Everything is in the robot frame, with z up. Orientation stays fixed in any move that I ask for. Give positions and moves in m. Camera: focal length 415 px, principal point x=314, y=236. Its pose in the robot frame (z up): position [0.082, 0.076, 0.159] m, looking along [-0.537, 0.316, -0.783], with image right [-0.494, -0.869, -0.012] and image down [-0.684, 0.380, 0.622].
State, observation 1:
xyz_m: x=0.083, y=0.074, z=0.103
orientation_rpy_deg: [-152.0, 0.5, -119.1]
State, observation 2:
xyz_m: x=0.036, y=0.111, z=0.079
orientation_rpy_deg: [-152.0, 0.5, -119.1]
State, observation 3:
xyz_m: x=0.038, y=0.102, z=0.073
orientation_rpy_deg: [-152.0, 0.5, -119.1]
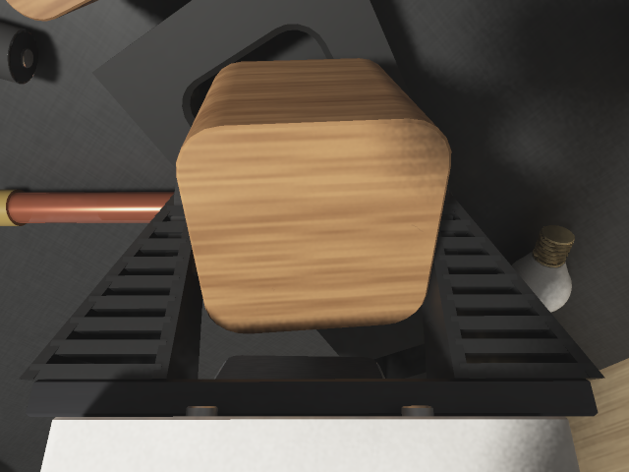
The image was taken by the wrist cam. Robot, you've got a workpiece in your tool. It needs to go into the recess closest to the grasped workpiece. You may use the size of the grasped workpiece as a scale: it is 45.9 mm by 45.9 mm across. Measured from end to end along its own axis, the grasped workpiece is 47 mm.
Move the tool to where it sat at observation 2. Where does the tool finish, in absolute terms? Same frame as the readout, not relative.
x=0.036, y=0.111, z=0.079

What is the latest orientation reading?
[-152.0, 0.5, -119.1]

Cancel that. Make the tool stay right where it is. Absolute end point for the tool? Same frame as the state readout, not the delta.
x=0.038, y=0.102, z=0.073
